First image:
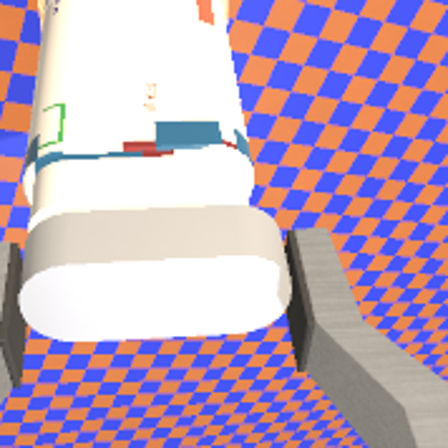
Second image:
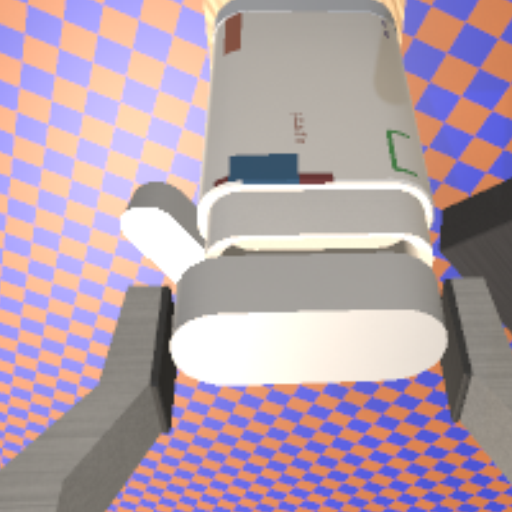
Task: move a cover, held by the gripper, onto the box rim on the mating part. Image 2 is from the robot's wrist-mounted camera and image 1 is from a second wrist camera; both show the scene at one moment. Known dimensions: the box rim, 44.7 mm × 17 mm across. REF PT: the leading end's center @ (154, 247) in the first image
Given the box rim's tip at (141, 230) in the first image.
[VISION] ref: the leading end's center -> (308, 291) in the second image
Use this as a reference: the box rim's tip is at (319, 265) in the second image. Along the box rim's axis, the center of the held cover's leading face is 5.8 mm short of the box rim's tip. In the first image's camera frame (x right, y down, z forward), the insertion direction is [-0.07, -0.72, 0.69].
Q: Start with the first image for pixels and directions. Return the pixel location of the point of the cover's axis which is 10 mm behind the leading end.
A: (156, 286)
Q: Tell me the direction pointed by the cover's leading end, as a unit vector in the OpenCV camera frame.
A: [-0.07, -0.71, 0.70]
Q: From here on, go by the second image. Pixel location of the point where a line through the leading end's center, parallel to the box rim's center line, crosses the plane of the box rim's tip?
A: (307, 269)
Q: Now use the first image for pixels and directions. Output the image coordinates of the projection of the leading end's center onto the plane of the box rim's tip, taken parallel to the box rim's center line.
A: (153, 226)
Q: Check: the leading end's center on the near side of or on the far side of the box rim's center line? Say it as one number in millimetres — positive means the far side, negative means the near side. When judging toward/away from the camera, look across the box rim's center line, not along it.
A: -1
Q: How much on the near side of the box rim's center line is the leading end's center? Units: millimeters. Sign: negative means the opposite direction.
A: +1
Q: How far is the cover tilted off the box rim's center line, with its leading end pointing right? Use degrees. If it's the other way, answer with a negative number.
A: 0
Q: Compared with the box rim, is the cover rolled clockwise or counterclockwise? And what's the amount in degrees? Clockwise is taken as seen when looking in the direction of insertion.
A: 0°
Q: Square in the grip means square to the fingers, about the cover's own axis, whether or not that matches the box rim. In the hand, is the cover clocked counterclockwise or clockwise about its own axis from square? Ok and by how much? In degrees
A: 0°
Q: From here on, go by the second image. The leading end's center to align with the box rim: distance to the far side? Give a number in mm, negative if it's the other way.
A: -1
